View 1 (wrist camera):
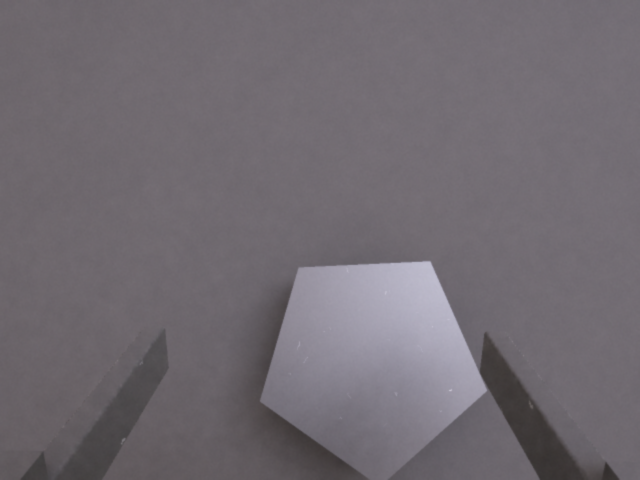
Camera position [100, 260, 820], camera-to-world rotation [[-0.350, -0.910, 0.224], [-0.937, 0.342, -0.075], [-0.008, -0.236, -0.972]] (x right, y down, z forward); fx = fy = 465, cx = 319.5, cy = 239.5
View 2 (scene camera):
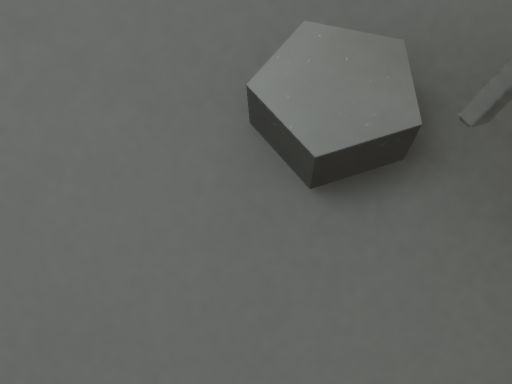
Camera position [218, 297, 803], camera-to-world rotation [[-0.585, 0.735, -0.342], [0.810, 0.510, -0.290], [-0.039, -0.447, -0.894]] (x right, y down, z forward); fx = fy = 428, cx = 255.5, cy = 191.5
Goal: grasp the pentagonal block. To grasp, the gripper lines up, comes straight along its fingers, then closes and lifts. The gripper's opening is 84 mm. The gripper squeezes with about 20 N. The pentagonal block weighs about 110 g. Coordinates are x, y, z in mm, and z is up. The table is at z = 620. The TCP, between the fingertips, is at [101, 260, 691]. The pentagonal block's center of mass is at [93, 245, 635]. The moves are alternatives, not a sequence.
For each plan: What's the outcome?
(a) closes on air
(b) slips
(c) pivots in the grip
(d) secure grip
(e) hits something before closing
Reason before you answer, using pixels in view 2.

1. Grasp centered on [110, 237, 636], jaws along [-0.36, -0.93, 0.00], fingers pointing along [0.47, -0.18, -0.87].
Open fingertips: [253, 62] and [356, 182]
Their height above the table: 16 mm
Way in: clear.
The fingers overlap it by 19 mm from their tips.
Width at the pads: 67 mm
Once gripped, the pads press on it about 20° from head-on.
Weight: about 110 g
Center of mass: [333, 102]
The pads can hold that.
Answer: d

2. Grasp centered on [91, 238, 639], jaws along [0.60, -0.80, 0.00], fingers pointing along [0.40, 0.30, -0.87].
Open fingertips: [236, 92] and [411, 85]
Their height above the table: 19 mm
Way in: clear.
The fingers overlap it by 16 mm from their tips.
Width at the pads: 74 mm
Once gripped, the pads press on it about 20° from head-on.
Weight: about 110 g
Center of mass: [333, 102]
The pads can hold that.
Answer: d

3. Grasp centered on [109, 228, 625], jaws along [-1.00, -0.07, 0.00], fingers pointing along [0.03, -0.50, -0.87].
Open fingertips: [240, 184] and [324, 66]
Their height above the table: 5 mm
Way in: a finger hits the pentagonal block at [370, 40].
Answer: e

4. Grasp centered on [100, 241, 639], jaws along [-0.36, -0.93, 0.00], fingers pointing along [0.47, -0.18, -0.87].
Open fingertips: [269, 49] and [376, 167]
Their height above the table: 19 mm
Way in: clear.
The fingers overlap it by 16 mm from their tips.
Width at the pads: 73 mm
Once gripped, the pads press on it about 20° from head-on.
Weight: about 110 g
Center of mass: [333, 102]
The pads can hold that.
Answer: d

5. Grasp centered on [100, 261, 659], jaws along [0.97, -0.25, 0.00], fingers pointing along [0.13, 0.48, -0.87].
Open fingertips: [288, 149] and [430, 44]
Their height above the table: 39 mm
Way in: clear.
Between the pads: nothing. They close 7 mm short of it.
Answer: a

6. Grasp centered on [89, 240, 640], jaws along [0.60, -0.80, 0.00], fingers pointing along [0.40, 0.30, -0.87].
Open fingertips: [243, 89] and [418, 82]
Their height above the table: 20 mm
Way in: clear.
The fingers overlap it by 14 mm from their tips.
Width at the pads: 74 mm
Once gripped, the pads press on it about 20° from head-on.
Weight: about 110 g
Center of mass: [333, 102]
The pads can hold that.
Answer: d
